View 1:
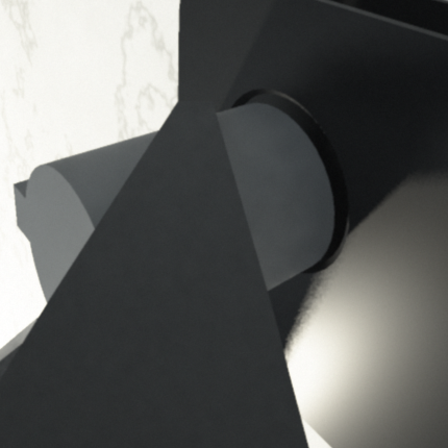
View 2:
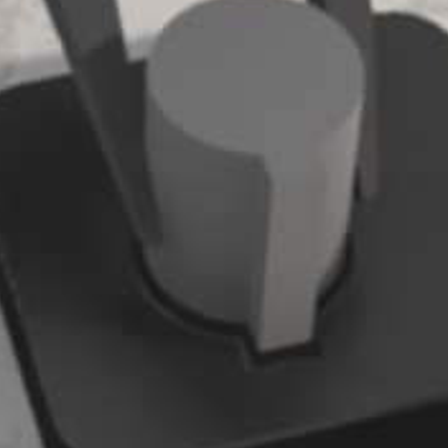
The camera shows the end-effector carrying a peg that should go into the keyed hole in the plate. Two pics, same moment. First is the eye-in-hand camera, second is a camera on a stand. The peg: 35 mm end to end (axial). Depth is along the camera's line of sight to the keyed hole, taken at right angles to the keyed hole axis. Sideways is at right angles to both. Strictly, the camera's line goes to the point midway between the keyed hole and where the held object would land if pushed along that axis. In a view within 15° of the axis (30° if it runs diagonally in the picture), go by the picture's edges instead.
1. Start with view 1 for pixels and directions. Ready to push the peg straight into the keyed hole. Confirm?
Yes. It's lined up and straight, so slide it straight in.
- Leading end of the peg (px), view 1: [271, 185]
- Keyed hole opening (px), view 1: [278, 181]
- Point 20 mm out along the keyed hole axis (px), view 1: [176, 223]
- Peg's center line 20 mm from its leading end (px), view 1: [167, 229]
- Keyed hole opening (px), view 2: [241, 249]
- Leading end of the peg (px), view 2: [243, 241]
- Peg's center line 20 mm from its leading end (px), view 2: [250, 146]
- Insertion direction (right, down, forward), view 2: [-0.03, 0.66, 0.75]
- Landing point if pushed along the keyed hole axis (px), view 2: [243, 248]
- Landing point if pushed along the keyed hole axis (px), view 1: [278, 182]
